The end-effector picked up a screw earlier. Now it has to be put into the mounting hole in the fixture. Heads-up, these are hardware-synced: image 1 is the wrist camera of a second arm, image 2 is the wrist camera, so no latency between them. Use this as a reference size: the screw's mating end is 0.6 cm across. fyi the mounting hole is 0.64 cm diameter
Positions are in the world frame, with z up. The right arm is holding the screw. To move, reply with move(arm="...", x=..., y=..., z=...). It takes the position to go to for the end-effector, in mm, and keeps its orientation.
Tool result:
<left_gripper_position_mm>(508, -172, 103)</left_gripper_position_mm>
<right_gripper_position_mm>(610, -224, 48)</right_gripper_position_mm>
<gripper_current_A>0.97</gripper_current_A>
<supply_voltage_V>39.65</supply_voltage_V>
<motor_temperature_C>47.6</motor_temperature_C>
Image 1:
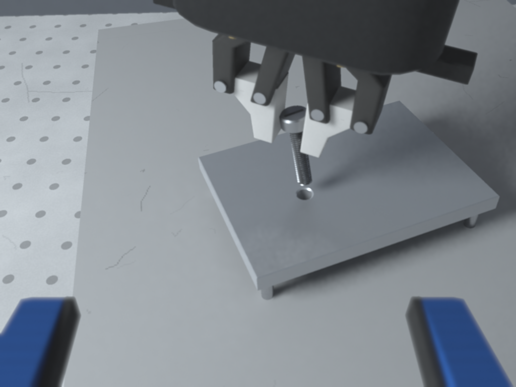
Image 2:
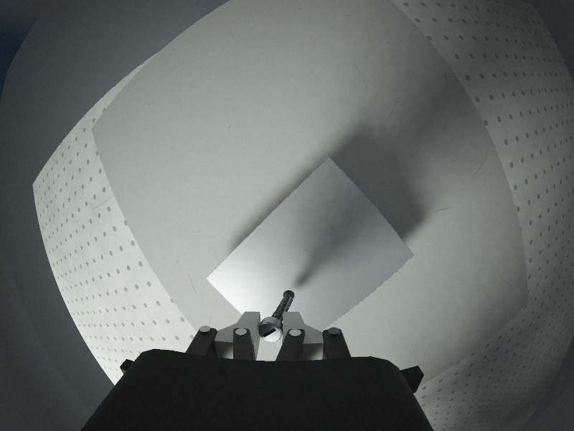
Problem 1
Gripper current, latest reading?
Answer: 0.97 A
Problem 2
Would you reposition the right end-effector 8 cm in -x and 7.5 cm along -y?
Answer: move(arm="right", x=530, y=-299, z=48)
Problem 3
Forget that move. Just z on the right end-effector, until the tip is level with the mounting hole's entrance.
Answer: move(arm="right", x=610, y=-224, z=42)
